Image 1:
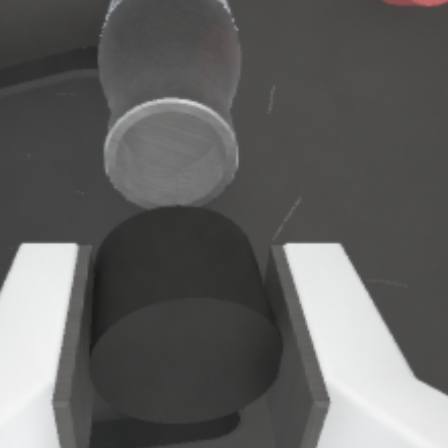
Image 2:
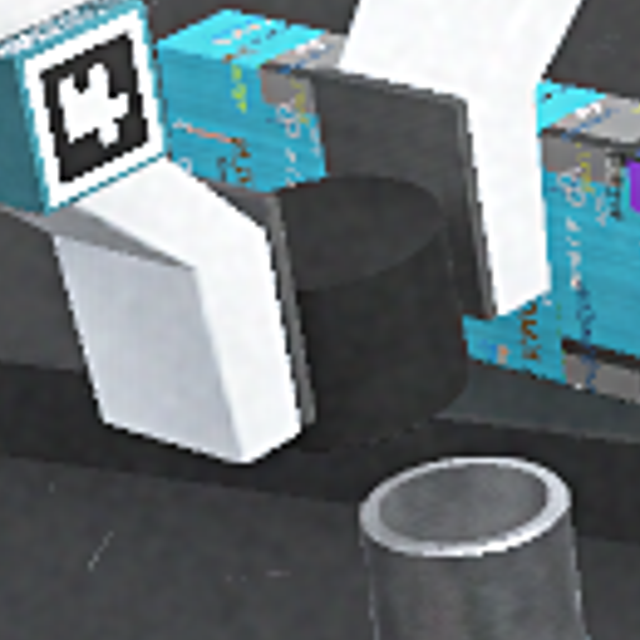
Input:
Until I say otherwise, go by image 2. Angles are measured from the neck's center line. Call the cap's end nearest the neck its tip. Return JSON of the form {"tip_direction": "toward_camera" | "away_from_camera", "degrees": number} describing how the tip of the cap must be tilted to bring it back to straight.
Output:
{"tip_direction": "toward_camera", "degrees": 3}
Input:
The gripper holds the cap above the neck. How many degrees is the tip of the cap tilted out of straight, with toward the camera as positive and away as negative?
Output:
-3°
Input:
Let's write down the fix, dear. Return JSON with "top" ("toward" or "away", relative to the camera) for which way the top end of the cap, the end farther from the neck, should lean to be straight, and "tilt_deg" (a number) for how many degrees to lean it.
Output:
{"top": "away", "tilt_deg": 3}
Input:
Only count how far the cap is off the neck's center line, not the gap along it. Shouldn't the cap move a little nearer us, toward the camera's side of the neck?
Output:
Yes
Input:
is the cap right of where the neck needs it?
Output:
no
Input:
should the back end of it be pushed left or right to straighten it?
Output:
right
